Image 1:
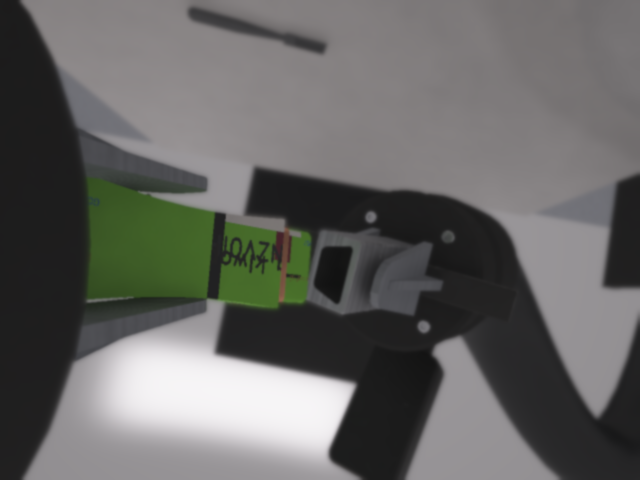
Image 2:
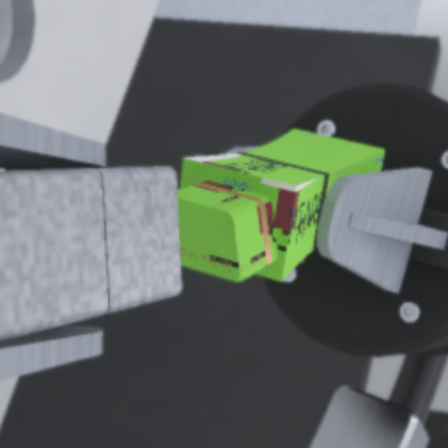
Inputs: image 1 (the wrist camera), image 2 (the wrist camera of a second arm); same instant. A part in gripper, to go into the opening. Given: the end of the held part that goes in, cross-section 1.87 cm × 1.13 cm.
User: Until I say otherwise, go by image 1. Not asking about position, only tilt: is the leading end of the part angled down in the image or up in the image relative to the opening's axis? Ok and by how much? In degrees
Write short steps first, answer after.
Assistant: Leading end at (294, 267)
50 mm back along its center line: (119, 245)
If it were straight, that would be at (134, 266)
The difference has a component of 21.9 px up in the image
At about 5.25 px/mm, that's 21.9 / 5.25 = 4.2 mm
Its back end leans asin(4.2 / 50) = 5° that way, so its leading end points down in the image
=> Down, 5°
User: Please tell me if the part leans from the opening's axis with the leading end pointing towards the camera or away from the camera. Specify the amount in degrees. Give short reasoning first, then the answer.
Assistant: If it were straight, the part would be seen about 37° from end-on
It's seen about 43° from end-on
Its back end leans 43 - 37 = 6° away from the camera, so its leading end points towards the camera
=> Towards, 6°
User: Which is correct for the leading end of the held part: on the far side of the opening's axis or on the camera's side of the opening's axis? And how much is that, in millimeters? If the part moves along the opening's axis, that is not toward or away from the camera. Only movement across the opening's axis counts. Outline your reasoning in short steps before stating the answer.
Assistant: Image 1: leading end at (294, 267), opening at (331, 271)
Image 2: leading end at (193, 236), opening at (104, 231)
Let g be the gap along the axis, d the offset away from image 1's camera, and s the offset downward in image 1
s ≈ -1.2 mm
In image 1 it looks 10.2 mm out along the axis: 0.53 g + 0.85 d + 0.01 s = 10.2
In image 2 it looks 2.5 mm across the axis (down is positive): -0.92 d + 0.38 s = 2.5
Solving: g = 24.4 mm, d = -3.2 mm
=> Camera's side, 3.2 mm
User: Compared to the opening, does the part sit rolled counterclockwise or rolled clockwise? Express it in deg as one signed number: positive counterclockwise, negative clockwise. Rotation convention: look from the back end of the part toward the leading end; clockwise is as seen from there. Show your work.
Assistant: Across its leading end, its midline runs from (291, 299) to (296, 235)
Matched to the opening, that would run from (285, 298) to (302, 236)
So it's rolled about 15° counterclockwise
=> +15
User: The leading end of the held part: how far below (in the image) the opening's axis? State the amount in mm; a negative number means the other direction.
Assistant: -1.2
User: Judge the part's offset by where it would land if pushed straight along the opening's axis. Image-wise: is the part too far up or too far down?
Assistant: Too far up
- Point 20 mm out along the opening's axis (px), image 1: (293, 271)
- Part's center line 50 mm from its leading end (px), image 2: (311, 185)
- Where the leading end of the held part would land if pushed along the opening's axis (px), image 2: (93, 251)
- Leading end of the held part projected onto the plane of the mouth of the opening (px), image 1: (340, 267)
